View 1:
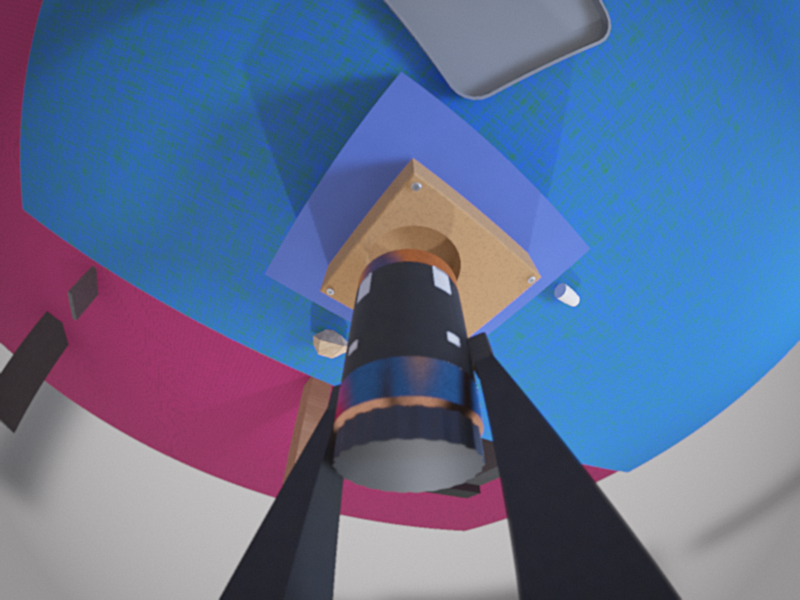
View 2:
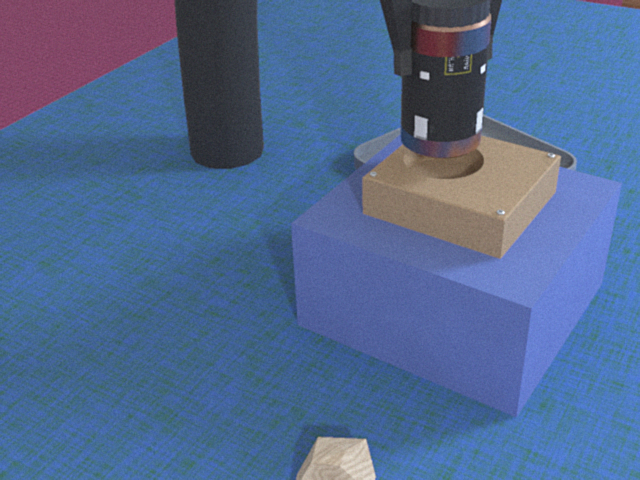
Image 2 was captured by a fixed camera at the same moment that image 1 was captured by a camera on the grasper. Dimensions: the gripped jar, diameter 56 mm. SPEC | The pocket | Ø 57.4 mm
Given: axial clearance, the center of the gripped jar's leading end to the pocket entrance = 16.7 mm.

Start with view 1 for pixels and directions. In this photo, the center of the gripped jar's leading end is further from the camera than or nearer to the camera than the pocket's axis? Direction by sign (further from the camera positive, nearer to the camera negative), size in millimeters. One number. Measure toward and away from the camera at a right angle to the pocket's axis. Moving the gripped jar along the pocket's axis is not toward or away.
3.1
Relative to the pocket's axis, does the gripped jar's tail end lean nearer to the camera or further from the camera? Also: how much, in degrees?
0°
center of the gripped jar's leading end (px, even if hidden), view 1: [407, 289]
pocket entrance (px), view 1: [413, 268]
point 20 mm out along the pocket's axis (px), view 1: [414, 288]
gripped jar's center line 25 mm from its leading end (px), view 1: [407, 320]
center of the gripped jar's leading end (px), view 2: [440, 140]
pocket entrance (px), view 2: [443, 158]
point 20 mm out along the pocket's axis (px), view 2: [445, 133]
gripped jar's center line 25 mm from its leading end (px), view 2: [442, 108]
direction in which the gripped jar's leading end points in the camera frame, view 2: [0.04, 0.82, 0.57]
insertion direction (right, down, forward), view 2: [0.04, 0.82, 0.57]
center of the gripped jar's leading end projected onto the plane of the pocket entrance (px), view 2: [439, 161]
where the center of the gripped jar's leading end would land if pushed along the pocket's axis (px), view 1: [407, 273]
